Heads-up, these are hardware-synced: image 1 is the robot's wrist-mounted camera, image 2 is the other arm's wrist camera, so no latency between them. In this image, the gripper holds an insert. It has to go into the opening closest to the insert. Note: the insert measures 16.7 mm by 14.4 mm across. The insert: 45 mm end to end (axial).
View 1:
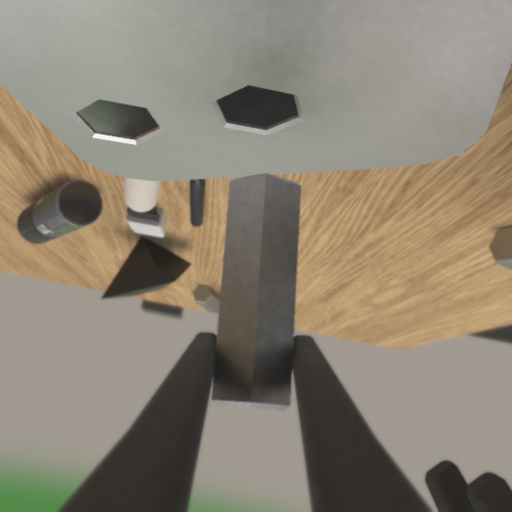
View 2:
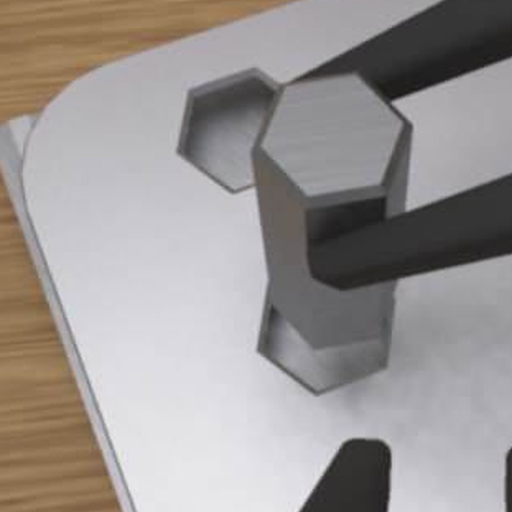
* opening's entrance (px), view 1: (258, 112)
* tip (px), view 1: (265, 186)
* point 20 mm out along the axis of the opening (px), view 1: (256, 196)
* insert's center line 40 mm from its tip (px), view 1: (252, 381)
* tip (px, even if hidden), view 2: (335, 295)
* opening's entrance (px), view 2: (326, 323)
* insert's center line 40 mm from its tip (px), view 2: (332, 156)
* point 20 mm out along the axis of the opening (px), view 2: (328, 276)
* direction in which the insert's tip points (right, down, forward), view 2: [-0.06, 0.40, 0.92]
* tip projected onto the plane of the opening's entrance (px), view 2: (333, 335)
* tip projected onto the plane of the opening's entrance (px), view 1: (267, 111)
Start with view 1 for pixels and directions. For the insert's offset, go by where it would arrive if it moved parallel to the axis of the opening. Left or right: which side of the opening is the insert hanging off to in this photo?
right
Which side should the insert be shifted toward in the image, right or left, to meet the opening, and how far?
Left, 1.9 mm
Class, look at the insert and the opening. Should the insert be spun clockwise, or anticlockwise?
anticlockwise
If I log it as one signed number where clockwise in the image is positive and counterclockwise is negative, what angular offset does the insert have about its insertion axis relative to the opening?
12°
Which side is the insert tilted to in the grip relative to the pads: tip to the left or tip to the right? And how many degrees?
right, 2°
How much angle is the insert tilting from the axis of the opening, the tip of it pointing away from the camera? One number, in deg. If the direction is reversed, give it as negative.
-1
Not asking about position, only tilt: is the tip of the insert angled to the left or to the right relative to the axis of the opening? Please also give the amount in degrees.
right, 2°
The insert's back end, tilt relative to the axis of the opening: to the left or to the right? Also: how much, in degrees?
left, 2°
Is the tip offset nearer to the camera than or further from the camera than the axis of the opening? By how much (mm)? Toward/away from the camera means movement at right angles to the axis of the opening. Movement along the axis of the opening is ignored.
nearer, 0.5 mm
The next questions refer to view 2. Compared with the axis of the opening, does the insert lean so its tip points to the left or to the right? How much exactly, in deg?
right, 1°
